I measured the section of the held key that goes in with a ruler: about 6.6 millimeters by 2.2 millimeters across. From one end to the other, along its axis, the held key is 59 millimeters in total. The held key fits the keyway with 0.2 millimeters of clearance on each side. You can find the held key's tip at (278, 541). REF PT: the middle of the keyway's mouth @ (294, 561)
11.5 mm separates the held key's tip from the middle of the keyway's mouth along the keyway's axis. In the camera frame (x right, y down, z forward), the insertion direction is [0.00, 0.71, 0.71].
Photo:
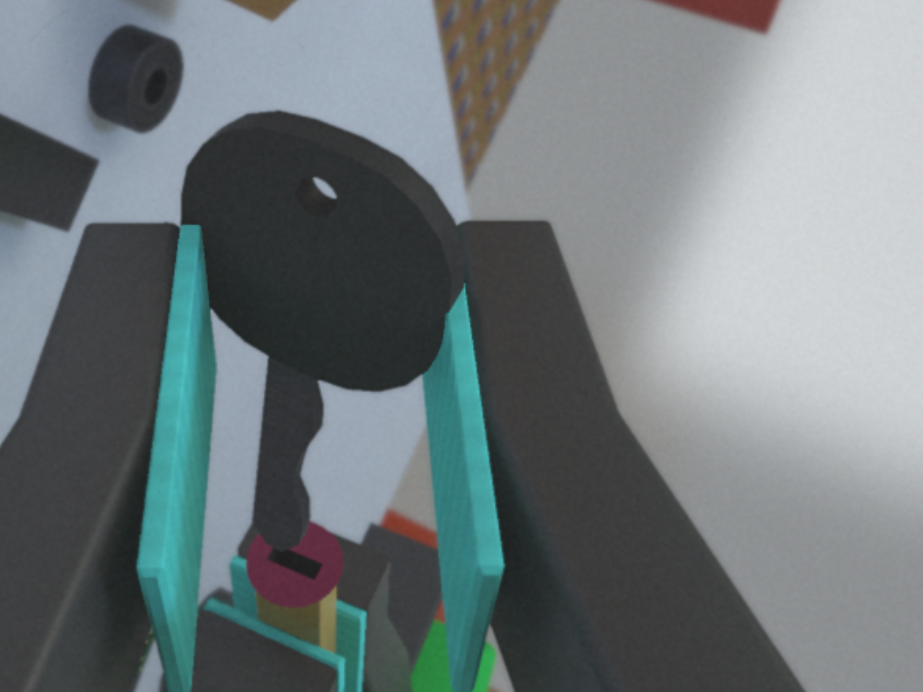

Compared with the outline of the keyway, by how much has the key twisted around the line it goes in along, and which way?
Clockwise, 3°.

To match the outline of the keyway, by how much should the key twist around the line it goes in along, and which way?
Anticlockwise, 3°.

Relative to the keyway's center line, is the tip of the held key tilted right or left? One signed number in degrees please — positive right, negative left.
-6

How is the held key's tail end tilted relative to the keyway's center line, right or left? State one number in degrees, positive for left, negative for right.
-6

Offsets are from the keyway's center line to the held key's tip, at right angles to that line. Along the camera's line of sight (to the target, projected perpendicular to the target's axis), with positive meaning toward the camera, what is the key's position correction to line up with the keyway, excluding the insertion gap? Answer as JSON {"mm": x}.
{"mm": -3.5}

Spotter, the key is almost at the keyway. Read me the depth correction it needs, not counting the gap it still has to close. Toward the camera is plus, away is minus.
-3.5 mm

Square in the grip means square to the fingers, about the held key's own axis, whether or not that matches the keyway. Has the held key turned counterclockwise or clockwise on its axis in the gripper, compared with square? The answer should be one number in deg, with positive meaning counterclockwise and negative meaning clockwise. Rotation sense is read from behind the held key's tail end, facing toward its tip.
-28

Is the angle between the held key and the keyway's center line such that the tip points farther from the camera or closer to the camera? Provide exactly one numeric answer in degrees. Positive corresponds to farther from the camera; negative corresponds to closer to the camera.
-3

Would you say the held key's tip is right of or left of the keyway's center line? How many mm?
left, 1.9 mm

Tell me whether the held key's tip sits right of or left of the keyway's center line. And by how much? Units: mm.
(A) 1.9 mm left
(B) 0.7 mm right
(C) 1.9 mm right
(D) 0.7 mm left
A
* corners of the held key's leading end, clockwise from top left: (275, 531), (290, 538), (281, 551), (266, 544)
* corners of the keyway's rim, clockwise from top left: (275, 543), (323, 564), (314, 580), (266, 559)
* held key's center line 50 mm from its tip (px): (320, 219)
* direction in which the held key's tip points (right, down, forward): [-0.10, 0.75, 0.66]
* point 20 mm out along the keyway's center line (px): (291, 475)
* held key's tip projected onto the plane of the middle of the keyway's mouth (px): (281, 587)
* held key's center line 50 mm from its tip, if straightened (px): (260, 242)
